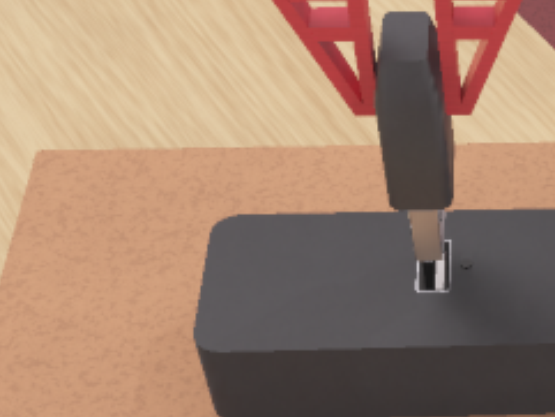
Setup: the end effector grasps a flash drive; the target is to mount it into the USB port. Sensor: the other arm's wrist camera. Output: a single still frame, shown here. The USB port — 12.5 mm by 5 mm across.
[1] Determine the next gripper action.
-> It's lined up and straight, so guide it straight in.
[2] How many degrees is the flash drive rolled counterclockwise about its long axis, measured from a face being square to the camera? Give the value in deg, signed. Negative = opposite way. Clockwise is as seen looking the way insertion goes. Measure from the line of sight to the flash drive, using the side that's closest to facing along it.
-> -6
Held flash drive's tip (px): (430,237)
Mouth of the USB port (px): (434,265)
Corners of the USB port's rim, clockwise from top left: (420,241), (450,240), (448,290), (417,291)
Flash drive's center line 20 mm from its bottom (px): (417,132)
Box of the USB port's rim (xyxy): [417, 240, 450, 291]
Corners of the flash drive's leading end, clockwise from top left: (417,213), (445,213), (443,261), (415,262)
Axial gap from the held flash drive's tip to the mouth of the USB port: 6 mm
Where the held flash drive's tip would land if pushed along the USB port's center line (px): (434,266)
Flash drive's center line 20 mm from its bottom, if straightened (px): (417,131)
